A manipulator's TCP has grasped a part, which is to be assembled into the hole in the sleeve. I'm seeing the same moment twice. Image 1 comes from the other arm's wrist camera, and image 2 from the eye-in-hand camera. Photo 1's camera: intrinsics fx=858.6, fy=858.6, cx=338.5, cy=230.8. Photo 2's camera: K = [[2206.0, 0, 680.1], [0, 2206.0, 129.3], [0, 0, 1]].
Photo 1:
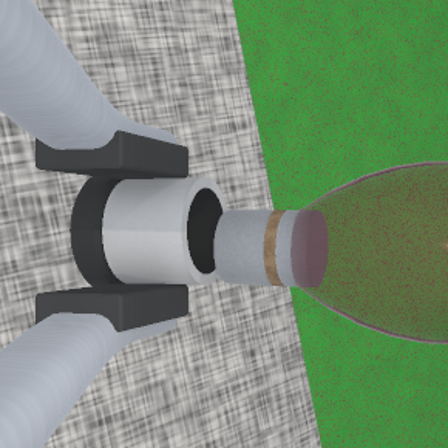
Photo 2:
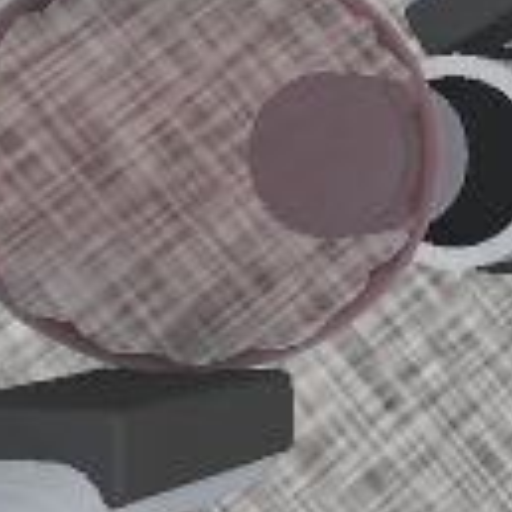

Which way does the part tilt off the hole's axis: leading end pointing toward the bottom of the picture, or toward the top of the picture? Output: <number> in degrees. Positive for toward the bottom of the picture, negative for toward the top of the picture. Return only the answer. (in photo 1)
-1.3

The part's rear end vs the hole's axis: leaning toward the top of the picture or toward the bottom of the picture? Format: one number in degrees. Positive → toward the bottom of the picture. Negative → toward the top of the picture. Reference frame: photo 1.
1.3

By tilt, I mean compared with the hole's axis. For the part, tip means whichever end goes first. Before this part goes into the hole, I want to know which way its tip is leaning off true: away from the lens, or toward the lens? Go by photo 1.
Toward the lens

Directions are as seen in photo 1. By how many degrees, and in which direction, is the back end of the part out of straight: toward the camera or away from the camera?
2.0°, away from the camera

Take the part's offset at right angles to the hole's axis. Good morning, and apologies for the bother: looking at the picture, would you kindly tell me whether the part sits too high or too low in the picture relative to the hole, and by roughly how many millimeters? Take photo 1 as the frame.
Too low, by 3.1 mm

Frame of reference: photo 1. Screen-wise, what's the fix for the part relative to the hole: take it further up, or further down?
Take it further up on the screen.

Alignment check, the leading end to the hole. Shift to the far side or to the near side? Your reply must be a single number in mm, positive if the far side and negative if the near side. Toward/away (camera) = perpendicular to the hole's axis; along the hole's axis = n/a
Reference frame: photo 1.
-4.0

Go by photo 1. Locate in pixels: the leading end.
[228, 246]

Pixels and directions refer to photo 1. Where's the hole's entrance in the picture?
[206, 231]

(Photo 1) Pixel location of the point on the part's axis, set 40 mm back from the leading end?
[422, 251]

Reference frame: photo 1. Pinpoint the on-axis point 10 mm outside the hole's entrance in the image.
[253, 231]

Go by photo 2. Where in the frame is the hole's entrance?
[453, 161]

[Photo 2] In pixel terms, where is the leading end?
[397, 154]

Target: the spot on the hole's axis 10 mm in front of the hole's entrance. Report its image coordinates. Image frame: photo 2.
[424, 162]

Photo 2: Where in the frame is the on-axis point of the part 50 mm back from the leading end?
[176, 155]

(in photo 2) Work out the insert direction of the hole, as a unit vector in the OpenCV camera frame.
[0.18, 0.01, 0.98]

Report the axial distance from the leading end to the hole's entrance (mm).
2.8 mm

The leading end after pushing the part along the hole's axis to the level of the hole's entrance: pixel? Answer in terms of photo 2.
[405, 154]

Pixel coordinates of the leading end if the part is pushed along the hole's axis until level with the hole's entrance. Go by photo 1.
[215, 246]

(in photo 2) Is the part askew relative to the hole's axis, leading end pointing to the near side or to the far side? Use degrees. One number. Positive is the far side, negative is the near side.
-2.4
